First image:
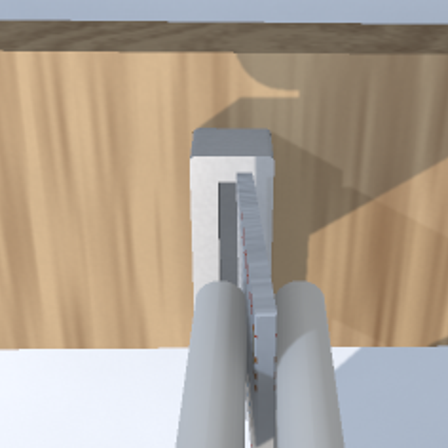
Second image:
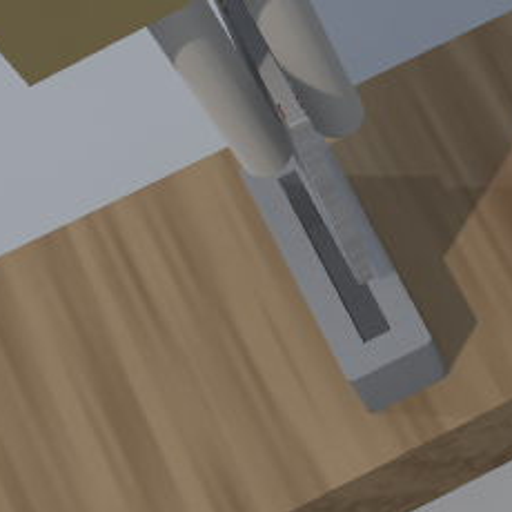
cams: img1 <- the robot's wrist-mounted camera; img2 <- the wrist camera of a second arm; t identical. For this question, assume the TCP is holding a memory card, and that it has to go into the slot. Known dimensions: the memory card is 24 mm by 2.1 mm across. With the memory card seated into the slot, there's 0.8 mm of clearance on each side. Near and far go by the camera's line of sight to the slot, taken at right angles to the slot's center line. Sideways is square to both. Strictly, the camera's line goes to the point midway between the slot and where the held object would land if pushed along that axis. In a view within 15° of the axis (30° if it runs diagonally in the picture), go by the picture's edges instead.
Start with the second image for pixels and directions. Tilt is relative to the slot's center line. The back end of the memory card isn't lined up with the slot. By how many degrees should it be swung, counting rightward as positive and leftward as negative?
-3°
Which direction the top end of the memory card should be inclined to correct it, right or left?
It should be inclined to the left.
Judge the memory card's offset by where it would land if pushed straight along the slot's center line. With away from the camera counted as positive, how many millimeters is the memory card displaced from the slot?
4.1 mm
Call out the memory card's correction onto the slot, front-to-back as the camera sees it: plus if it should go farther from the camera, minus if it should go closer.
-4.1 mm
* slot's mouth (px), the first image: (232, 262)
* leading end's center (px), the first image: (245, 251)
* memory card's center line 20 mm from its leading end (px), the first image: (256, 339)
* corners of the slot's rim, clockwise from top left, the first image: (218, 182), (245, 182), (244, 334), (219, 334)
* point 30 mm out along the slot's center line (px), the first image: (231, 405)
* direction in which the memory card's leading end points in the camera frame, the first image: [-0.08, -0.48, 0.88]
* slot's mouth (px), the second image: (333, 252)
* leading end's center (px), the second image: (324, 204)
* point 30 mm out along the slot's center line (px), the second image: (252, 109)
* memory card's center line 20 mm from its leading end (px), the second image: (280, 103)
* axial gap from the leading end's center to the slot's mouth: 3.7 mm
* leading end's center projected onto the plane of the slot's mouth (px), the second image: (332, 220)
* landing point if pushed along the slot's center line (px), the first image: (244, 237)
